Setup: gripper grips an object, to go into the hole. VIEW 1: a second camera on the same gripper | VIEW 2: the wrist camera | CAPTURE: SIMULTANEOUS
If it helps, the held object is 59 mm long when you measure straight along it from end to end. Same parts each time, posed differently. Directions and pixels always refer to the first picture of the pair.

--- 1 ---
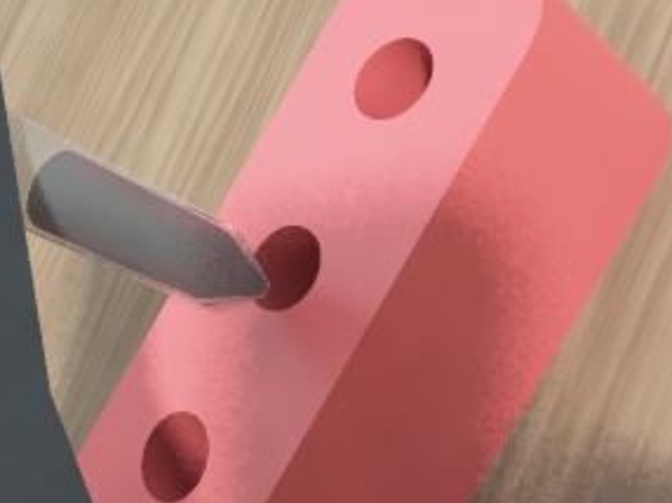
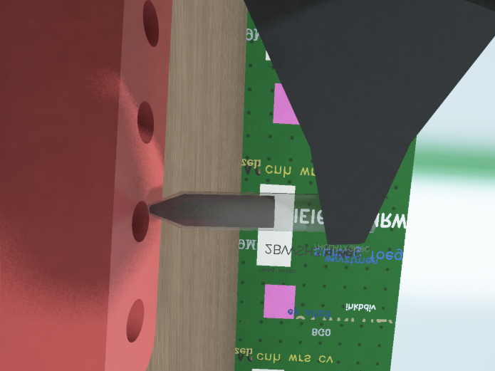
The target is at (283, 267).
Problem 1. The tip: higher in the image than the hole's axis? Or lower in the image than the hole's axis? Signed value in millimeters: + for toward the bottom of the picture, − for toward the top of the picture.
3.4
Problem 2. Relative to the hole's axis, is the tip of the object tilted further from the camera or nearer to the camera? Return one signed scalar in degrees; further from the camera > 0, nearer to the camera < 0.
2
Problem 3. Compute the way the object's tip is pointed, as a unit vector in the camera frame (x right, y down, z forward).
[0.72, 0.37, 0.59]
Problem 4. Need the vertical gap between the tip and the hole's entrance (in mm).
1.9 mm

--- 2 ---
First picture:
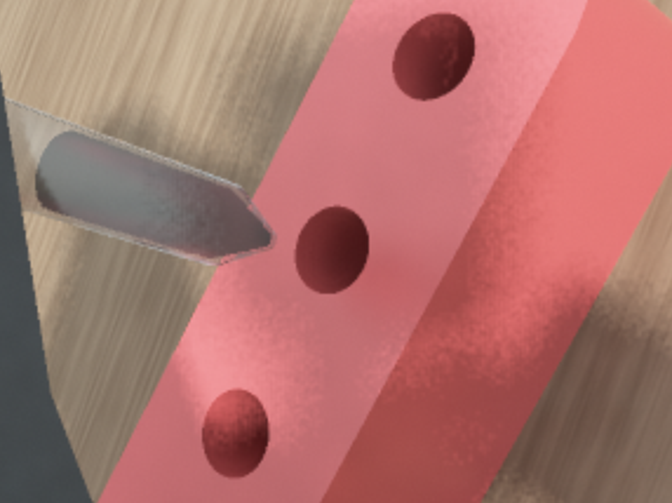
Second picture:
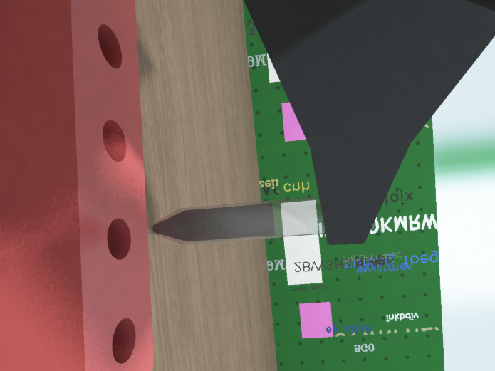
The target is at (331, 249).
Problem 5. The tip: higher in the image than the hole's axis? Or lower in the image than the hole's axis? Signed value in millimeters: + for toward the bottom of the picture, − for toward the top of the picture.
1.4
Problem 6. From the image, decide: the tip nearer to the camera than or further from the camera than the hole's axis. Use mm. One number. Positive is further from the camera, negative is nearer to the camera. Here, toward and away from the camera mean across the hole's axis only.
3.7
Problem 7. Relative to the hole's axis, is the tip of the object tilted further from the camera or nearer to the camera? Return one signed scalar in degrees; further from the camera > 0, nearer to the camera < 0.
0
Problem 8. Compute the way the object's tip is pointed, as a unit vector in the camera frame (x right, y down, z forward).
[0.73, 0.26, 0.63]
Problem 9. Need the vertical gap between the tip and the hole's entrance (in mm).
7.2 mm

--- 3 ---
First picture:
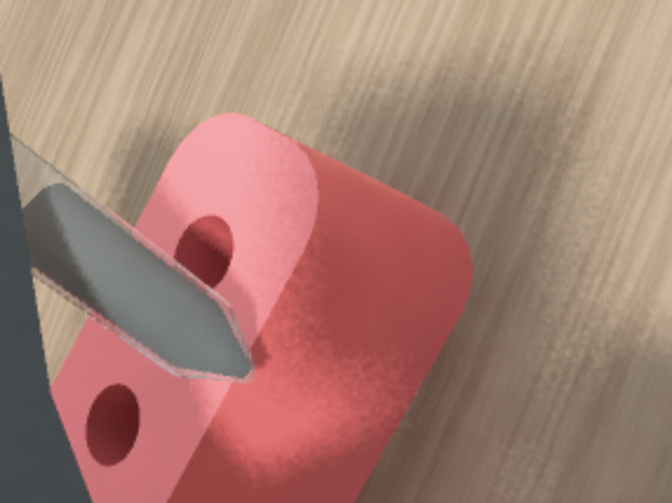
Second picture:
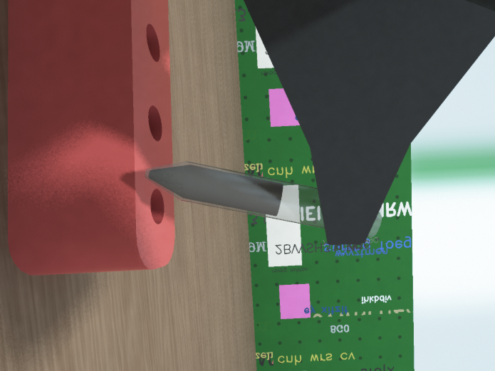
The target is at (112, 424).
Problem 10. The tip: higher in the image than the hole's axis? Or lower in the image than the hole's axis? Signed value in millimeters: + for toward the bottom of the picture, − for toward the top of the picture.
-10.1
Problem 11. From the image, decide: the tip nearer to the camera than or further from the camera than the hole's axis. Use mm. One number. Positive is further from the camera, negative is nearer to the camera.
-28.3
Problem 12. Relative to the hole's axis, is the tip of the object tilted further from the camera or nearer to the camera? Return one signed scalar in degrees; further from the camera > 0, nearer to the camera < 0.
-2
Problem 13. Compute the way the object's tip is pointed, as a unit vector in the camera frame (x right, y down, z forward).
[0.68, 0.55, 0.48]
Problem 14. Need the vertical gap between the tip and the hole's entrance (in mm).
6.1 mm

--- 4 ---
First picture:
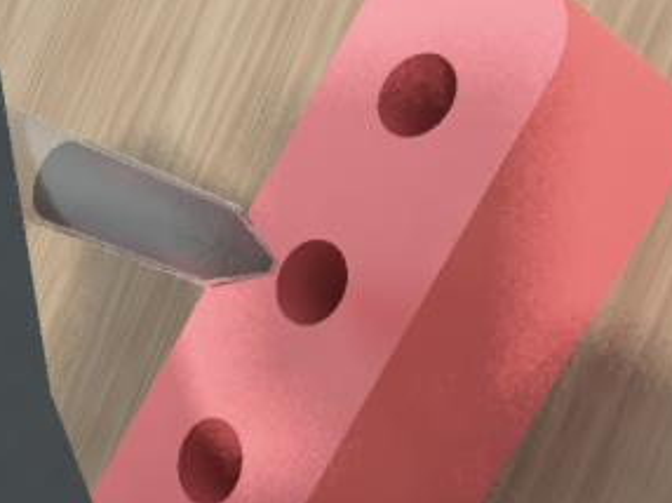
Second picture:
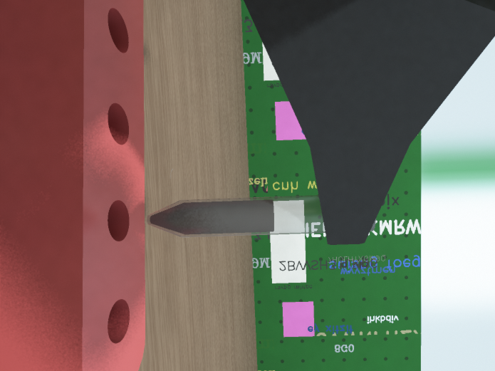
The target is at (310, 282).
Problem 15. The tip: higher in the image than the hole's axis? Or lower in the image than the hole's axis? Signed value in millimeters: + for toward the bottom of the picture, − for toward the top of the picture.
0.0
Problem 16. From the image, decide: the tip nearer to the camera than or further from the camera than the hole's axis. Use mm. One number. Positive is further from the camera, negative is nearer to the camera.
0.0
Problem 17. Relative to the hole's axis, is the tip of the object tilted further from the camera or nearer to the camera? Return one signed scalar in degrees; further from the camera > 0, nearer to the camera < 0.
0
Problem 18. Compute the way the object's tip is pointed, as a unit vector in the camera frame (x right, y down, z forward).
[0.73, 0.32, 0.60]
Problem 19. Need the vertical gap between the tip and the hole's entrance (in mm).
8.0 mm

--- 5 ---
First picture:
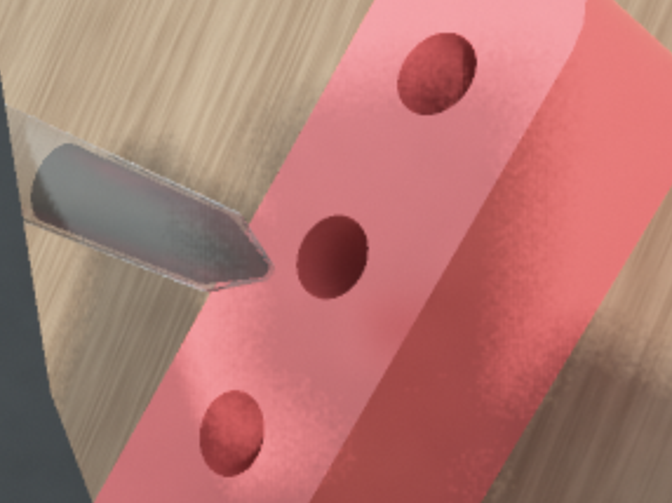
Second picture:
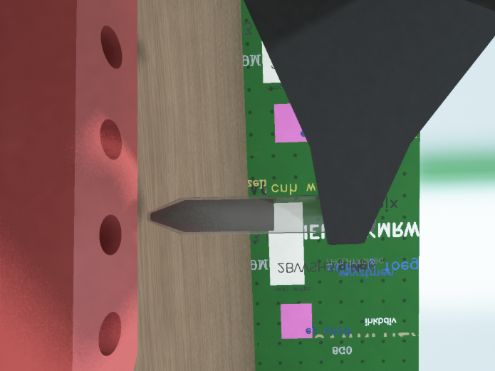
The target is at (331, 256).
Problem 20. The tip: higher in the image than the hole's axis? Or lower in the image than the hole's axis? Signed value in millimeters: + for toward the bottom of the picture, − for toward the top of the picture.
4.8
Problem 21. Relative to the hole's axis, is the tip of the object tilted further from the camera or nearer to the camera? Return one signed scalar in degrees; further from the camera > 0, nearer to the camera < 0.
0
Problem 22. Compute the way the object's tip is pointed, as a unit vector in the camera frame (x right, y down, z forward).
[0.73, 0.33, 0.60]
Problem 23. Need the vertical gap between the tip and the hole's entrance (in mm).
11.2 mm

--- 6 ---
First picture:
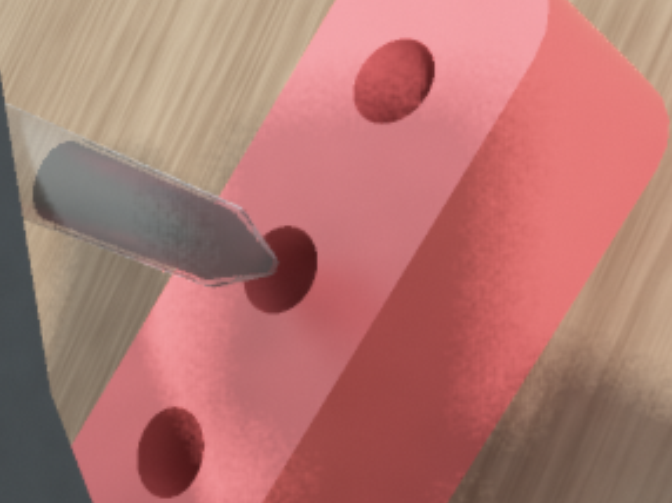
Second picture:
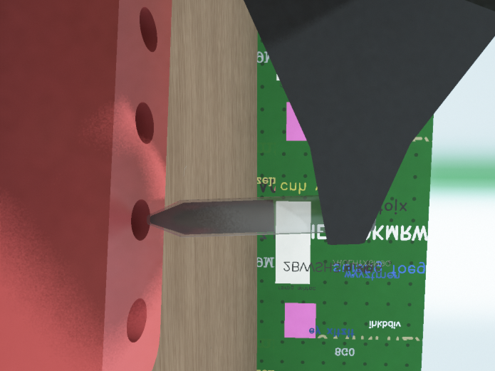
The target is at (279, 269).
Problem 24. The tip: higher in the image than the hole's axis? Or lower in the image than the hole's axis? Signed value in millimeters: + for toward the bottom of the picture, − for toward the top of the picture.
0.1
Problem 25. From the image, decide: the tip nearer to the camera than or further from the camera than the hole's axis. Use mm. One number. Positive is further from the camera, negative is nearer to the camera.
-0.1
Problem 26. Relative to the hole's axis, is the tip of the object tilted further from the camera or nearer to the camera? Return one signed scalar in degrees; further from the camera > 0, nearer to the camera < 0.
-1
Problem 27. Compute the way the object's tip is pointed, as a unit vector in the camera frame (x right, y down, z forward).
[0.73, 0.32, 0.60]
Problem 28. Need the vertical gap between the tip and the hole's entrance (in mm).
2.0 mm
